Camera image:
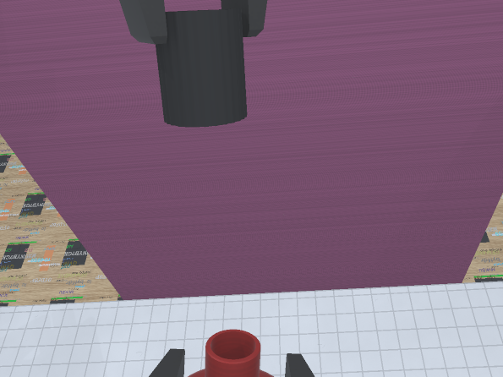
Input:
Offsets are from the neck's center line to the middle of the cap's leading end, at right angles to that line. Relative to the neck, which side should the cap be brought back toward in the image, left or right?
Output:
Right
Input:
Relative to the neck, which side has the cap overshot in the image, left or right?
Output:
Left
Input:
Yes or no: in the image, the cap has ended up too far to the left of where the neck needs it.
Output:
Yes
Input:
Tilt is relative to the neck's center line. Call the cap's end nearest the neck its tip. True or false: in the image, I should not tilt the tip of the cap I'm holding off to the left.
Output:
False
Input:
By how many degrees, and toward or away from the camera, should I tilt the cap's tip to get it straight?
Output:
3 degrees, toward the camera.
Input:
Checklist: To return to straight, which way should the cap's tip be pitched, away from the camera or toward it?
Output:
The tip should be pitched 3° toward the camera.
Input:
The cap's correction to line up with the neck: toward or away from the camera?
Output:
Toward
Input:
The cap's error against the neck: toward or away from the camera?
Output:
Away
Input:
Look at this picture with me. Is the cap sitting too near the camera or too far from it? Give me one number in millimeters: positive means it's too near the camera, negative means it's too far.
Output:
-12.5 mm
